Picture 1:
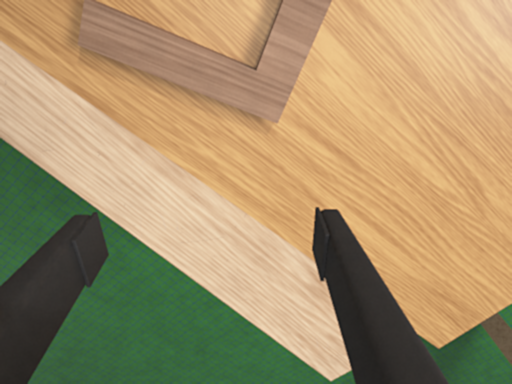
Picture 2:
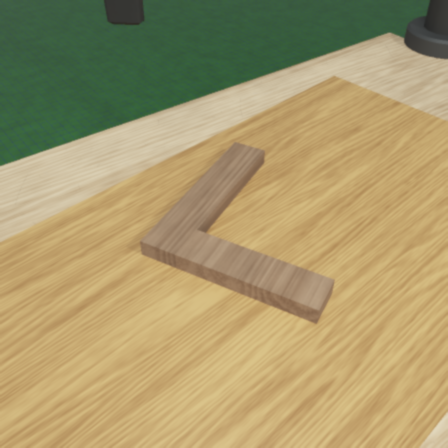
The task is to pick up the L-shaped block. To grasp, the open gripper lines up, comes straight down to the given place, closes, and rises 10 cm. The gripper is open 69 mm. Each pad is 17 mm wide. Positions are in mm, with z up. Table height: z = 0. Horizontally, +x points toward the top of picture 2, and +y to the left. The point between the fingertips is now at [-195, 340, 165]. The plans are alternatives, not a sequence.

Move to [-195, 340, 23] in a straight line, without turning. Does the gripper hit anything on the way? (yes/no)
no

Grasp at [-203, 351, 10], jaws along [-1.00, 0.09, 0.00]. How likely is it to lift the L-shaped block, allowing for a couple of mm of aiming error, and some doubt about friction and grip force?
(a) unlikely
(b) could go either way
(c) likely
a

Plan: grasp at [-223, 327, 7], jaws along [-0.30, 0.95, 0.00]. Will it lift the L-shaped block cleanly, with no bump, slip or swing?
Yes

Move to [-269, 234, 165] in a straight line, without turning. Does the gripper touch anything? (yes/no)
no

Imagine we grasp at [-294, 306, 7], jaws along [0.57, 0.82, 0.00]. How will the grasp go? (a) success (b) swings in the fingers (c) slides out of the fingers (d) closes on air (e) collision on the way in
d
